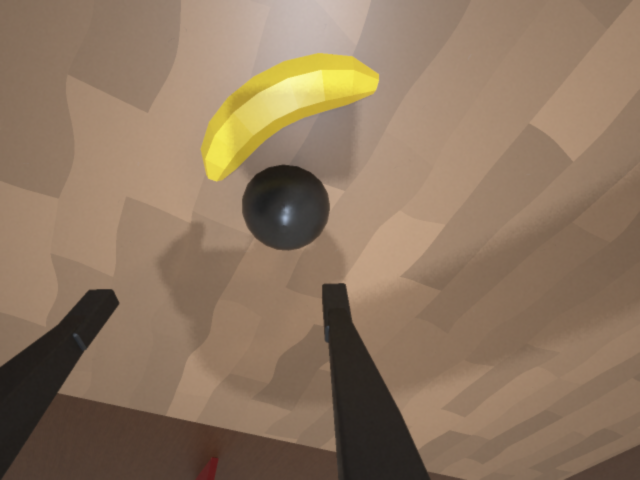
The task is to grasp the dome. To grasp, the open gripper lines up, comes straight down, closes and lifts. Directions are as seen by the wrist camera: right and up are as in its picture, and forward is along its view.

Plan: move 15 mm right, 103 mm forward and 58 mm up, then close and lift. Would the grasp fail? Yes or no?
Yes

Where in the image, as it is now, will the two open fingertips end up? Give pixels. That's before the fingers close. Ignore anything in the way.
[240, 183] and [342, 182]
